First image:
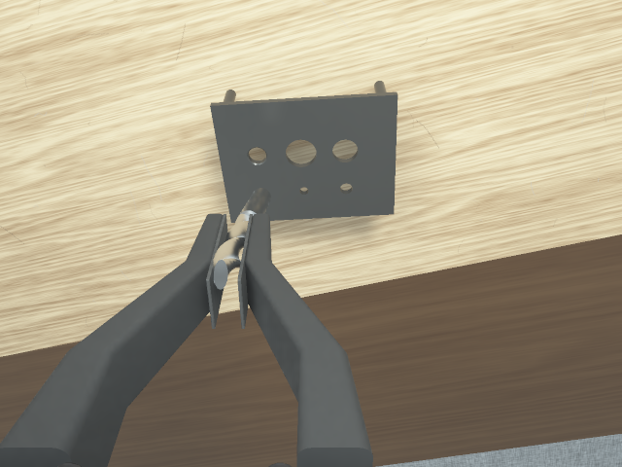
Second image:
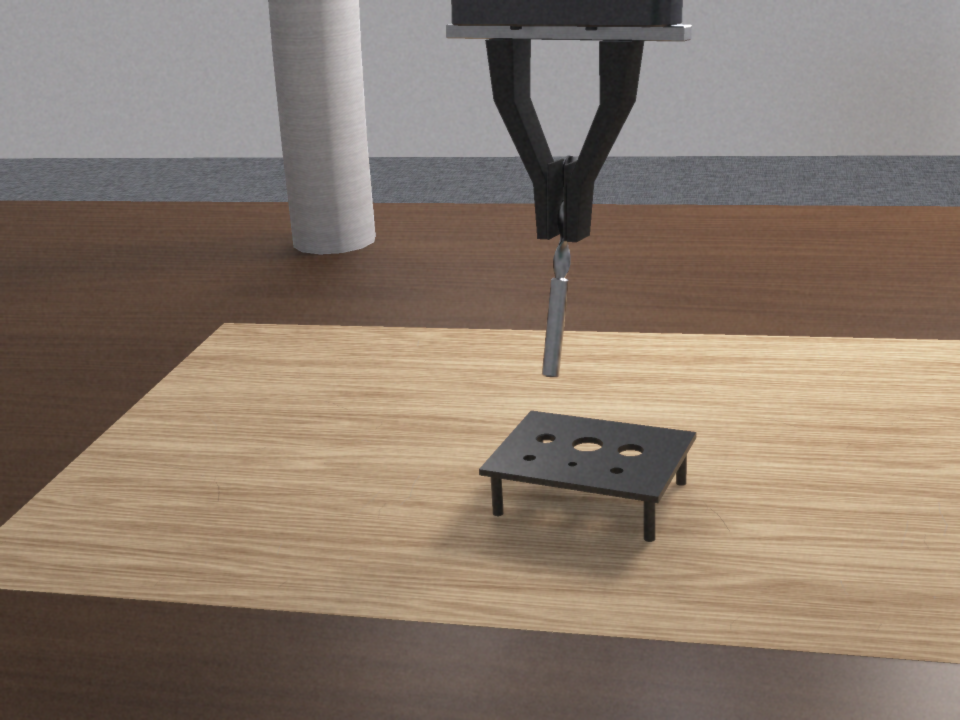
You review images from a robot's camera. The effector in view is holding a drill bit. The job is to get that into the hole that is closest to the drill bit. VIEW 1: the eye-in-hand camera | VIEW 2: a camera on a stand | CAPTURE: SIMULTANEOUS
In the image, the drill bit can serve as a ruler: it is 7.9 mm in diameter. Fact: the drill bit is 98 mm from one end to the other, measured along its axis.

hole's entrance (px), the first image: (257, 156)
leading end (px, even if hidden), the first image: (261, 196)
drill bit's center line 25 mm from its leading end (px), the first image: (254, 210)
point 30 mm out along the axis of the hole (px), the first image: (251, 191)
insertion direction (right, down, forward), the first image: [0.00, -0.60, 0.80]
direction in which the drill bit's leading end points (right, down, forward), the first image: [0.02, -0.26, 0.97]
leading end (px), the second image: (550, 376)
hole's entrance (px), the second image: (545, 438)
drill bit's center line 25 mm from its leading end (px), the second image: (555, 321)
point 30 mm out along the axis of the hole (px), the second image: (543, 378)
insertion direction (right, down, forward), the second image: [0.06, 0.92, 0.39]
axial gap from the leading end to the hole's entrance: 32.0 mm
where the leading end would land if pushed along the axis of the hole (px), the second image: (552, 440)
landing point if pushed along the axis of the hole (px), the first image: (266, 158)

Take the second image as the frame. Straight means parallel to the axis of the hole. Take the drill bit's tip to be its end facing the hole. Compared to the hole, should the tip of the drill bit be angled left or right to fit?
Right.

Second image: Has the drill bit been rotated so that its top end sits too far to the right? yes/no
yes

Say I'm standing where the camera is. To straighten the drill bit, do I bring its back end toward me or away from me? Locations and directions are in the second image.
Toward

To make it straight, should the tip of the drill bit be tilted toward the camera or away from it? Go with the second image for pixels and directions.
The tip should be tilted 20° away from the camera.

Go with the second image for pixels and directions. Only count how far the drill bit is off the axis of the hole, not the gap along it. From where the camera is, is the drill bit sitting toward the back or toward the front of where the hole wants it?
front

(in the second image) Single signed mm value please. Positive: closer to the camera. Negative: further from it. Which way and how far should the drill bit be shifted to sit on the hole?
-3.1
